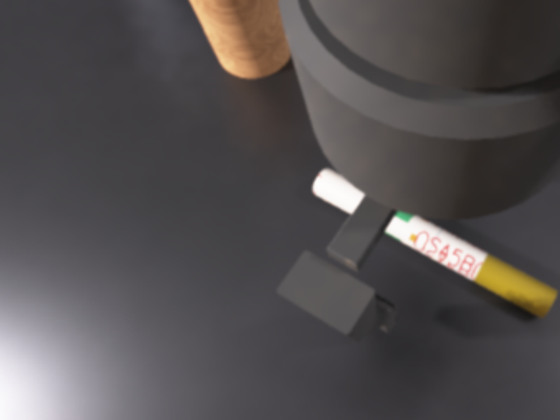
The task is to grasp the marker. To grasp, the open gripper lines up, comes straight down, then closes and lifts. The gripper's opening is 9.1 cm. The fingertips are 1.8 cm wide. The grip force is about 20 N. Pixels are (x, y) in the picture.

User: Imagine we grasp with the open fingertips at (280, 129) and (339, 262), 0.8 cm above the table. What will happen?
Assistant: It slips out as the fingers close.
